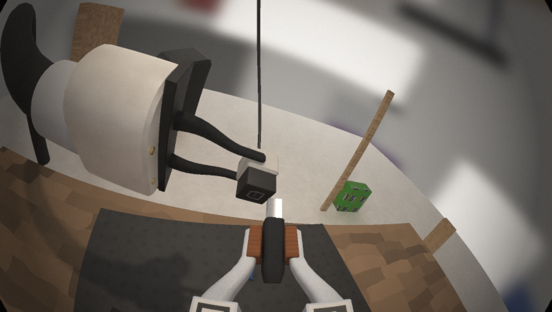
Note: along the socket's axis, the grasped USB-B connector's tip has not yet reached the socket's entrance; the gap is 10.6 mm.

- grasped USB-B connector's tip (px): (273, 201)
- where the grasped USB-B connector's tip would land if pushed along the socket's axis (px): (274, 185)
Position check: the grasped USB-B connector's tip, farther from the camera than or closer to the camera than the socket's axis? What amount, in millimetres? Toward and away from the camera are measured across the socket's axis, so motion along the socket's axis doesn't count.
14 mm closer
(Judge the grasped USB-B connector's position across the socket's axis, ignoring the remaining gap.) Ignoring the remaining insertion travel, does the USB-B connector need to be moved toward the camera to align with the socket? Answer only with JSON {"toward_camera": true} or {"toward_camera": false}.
{"toward_camera": false}
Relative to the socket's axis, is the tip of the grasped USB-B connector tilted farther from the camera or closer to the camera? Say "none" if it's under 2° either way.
none
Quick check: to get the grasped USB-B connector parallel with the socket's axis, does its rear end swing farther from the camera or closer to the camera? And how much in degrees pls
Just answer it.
0°
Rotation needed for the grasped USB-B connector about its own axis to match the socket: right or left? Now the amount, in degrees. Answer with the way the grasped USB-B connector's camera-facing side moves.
Hard to tell from this view: somewhere between 0° and 33° right. I'd look again from closer, or from another side.
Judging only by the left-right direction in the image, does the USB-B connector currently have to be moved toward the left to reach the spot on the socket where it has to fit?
Yes
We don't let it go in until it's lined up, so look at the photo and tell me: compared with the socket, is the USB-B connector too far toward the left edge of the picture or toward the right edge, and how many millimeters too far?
Toward the right edge, 11 mm
